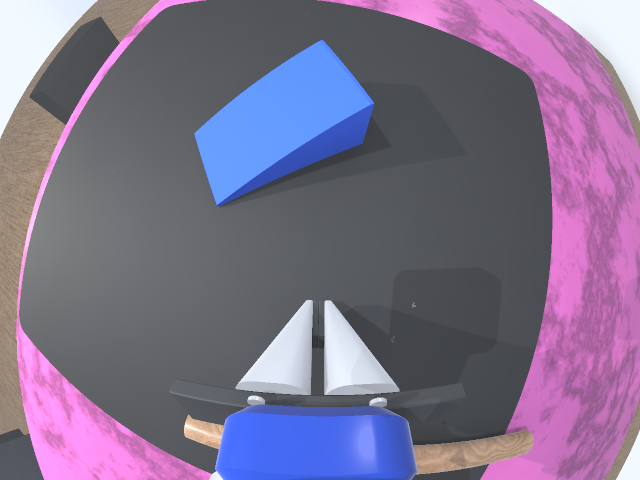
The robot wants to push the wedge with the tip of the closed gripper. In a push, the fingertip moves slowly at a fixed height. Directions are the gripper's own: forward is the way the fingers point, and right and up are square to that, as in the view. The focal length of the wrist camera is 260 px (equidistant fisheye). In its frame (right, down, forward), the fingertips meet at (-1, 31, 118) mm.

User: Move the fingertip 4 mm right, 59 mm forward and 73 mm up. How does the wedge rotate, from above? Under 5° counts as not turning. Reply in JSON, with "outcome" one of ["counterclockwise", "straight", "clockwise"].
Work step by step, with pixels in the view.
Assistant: The push goes from (318, 306) to (328, 127).
In the view, it goes mostly up.
The center of mass is at (291, 115).
The push's line passes right of the center of mass.
Pushing up, right of the center of mass, turns it counterclockwise.
Answer: {"outcome": "counterclockwise"}
